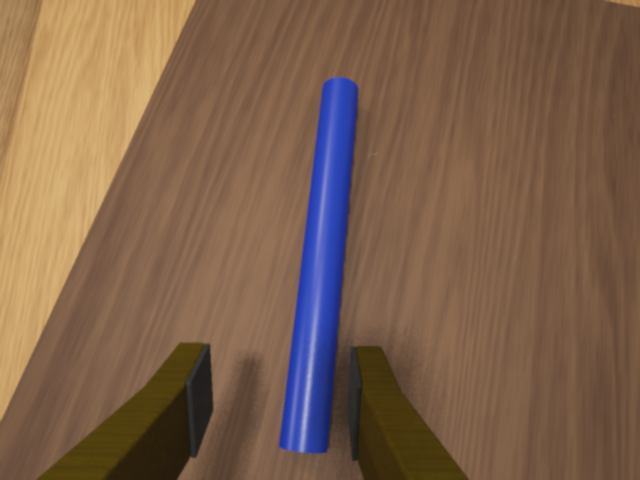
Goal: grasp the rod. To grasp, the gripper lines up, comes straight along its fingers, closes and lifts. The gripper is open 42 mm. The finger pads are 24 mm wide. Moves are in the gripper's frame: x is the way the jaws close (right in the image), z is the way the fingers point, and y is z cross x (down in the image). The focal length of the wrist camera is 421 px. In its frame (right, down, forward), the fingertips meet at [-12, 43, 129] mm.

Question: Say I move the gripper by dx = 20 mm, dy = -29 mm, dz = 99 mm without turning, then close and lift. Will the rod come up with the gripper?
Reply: Yes.

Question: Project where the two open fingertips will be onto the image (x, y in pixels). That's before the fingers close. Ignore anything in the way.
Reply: [295, 215] and [377, 217]

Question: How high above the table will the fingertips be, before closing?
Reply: 14 mm

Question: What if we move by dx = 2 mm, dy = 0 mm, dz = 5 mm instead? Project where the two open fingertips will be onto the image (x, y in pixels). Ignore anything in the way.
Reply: [223, 369] and [355, 371]

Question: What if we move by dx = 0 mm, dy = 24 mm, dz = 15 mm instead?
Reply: [225, 411] and [343, 413]
